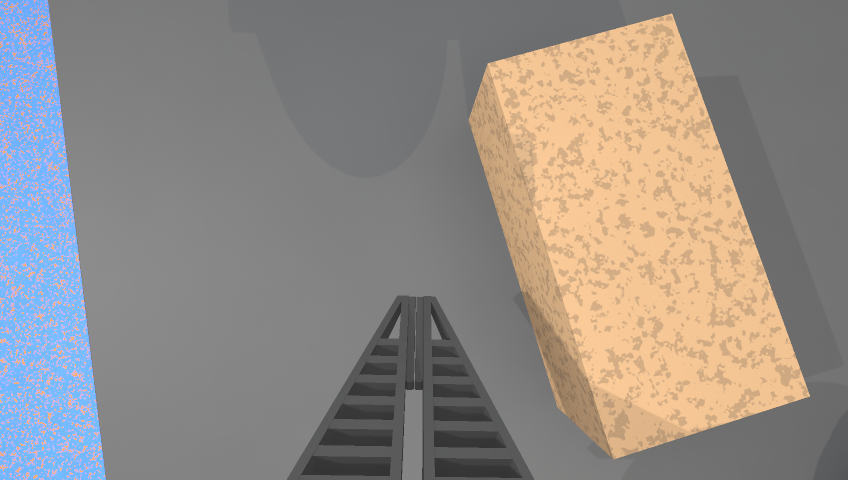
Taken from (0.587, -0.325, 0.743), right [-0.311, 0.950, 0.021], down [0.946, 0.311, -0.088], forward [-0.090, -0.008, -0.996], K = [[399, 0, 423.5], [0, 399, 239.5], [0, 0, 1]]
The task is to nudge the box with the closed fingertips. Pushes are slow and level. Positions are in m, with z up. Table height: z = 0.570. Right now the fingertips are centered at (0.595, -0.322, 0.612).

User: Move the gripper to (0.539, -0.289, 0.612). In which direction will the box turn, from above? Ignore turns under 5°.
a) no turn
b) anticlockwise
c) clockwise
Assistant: c
